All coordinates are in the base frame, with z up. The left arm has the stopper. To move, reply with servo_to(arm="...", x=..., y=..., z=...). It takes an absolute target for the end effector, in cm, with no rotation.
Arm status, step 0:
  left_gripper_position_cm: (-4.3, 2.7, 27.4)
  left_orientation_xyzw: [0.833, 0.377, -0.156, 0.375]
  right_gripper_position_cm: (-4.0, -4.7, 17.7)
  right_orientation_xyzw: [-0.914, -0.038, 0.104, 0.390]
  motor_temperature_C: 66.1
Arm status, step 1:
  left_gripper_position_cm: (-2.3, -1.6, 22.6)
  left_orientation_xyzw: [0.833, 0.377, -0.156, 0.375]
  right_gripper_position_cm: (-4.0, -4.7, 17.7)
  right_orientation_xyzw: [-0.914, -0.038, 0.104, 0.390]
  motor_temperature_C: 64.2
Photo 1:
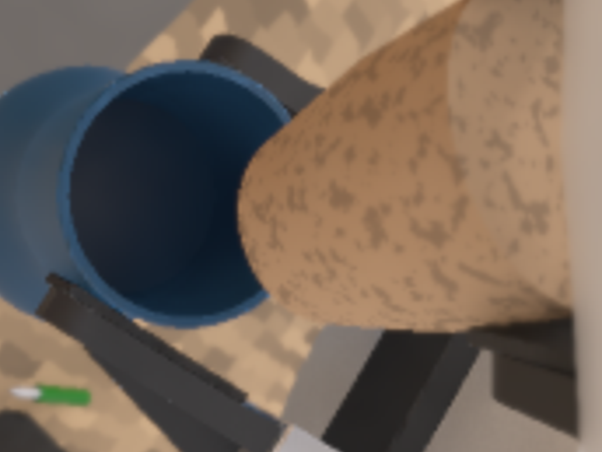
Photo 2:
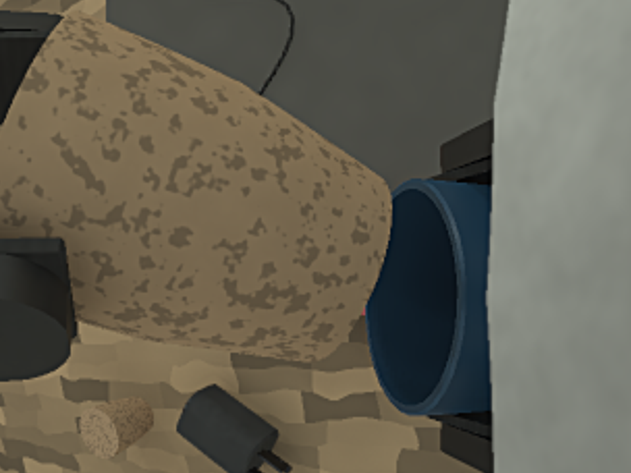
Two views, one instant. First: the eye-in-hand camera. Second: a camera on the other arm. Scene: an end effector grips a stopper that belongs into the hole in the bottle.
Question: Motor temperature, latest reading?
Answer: 64.2 C
